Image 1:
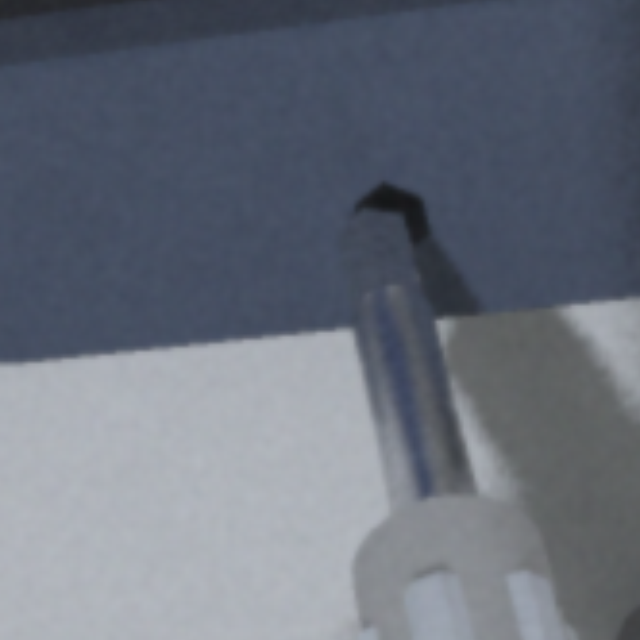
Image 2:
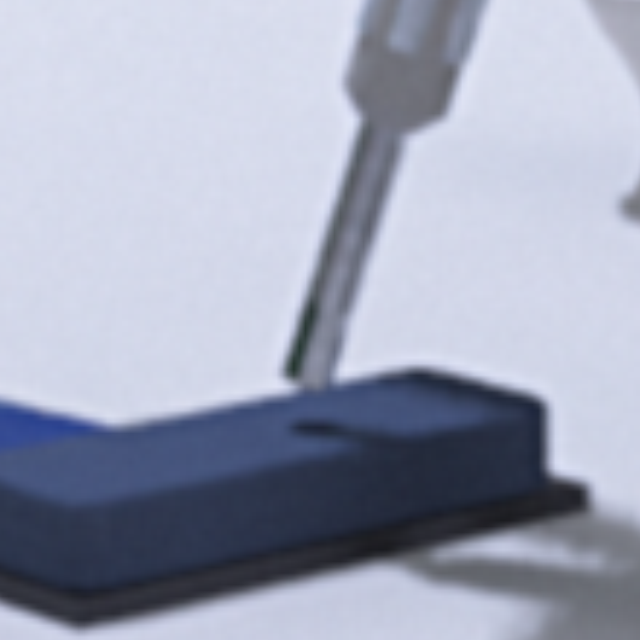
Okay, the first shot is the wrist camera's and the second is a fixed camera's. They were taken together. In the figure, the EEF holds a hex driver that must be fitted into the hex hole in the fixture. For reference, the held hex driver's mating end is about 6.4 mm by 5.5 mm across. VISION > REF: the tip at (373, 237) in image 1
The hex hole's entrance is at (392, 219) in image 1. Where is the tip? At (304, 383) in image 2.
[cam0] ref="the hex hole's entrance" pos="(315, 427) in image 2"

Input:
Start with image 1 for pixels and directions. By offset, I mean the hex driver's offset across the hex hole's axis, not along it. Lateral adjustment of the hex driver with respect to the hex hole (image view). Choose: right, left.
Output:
Right
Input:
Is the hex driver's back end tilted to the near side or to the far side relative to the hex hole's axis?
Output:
Far side
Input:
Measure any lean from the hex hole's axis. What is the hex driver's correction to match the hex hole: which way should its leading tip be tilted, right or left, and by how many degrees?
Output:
Right, 18 degrees
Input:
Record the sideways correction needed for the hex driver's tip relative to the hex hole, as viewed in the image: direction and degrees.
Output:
Right, 18°
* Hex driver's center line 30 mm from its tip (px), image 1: (434, 503)
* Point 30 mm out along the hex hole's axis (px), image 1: (333, 432)
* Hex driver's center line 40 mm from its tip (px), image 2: (404, 67)
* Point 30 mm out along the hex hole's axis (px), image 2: (312, 179)
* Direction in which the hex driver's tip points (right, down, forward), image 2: [-0.30, 0.95, 0.08]
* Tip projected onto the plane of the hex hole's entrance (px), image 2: (305, 425)
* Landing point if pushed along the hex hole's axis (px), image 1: (383, 205)
